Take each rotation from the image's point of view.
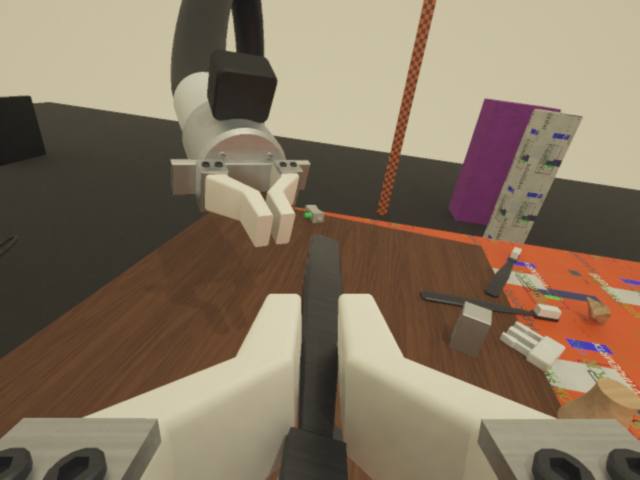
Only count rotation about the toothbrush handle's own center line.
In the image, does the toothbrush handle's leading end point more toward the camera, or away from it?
Away
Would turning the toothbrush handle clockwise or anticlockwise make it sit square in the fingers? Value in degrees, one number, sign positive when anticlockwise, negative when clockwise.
19.1
